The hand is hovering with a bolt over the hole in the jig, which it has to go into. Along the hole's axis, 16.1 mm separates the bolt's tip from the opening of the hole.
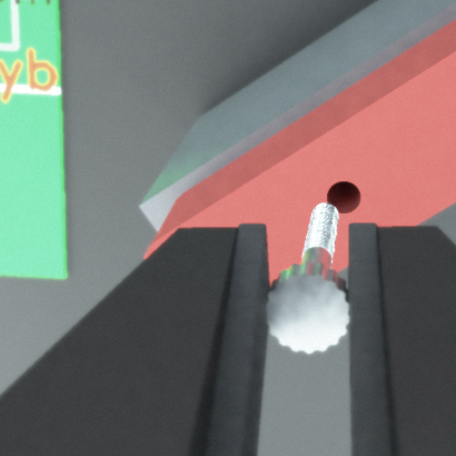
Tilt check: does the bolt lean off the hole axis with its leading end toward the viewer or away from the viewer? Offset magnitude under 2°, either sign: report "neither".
neither
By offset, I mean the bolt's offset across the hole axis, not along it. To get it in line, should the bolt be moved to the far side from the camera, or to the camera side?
To the far side from the camera, 2.9 mm.
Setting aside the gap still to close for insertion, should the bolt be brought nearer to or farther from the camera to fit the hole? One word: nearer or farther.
farther
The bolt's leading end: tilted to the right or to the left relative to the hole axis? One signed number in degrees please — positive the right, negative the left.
3
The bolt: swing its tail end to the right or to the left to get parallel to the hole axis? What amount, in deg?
3° right
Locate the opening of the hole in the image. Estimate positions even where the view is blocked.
(343, 197)
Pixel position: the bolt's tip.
(325, 214)
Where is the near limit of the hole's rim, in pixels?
(343, 181)
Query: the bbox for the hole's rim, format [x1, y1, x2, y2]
[326, 181, 360, 213]
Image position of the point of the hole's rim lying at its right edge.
(361, 197)
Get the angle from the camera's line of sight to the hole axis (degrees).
17
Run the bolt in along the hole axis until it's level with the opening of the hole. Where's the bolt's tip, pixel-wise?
(326, 175)
